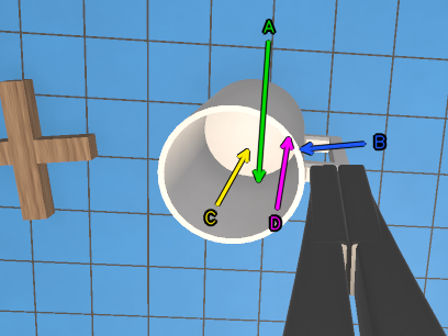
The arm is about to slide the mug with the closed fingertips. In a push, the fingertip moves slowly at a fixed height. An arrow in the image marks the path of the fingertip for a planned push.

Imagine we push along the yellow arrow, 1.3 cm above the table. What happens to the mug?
It slides along with almost no turn.

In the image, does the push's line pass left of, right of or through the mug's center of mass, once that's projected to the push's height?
Through it

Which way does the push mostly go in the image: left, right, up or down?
up
